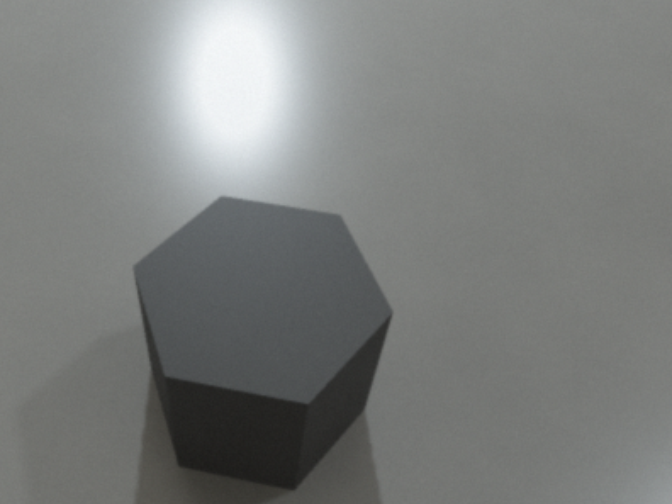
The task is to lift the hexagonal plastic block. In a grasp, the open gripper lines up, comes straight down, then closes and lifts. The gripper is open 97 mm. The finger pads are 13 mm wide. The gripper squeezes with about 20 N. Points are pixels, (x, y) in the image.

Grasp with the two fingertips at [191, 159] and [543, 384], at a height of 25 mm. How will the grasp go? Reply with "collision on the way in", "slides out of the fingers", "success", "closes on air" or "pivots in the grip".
slides out of the fingers
